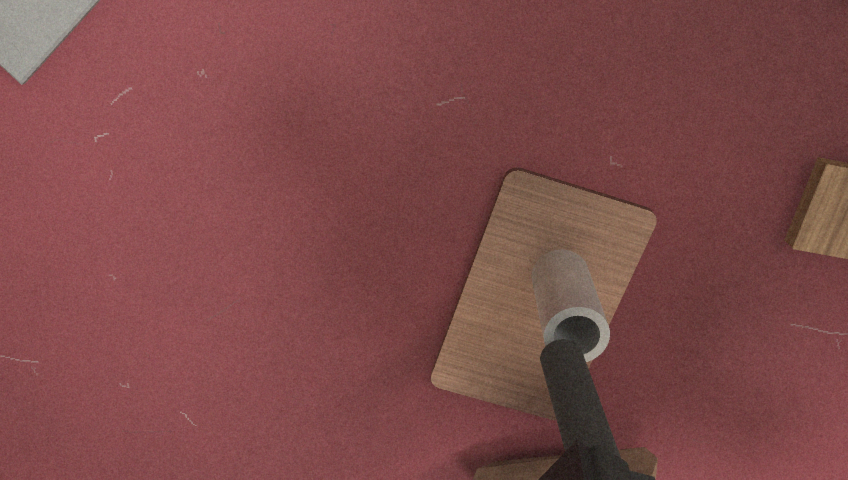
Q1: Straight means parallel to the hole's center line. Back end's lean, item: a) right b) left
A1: a
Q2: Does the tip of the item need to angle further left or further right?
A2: Further right
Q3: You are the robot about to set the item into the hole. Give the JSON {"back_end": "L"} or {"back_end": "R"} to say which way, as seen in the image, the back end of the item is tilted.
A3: {"back_end": "R"}
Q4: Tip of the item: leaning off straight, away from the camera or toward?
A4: Toward
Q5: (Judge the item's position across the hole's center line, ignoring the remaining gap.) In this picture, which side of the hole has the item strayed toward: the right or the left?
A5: It has strayed toward the left.
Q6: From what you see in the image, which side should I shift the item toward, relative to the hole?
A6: The right
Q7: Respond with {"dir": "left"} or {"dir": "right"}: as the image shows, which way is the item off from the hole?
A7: {"dir": "left"}
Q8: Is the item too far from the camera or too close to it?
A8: Too far from the camera, by 3.8 mm.
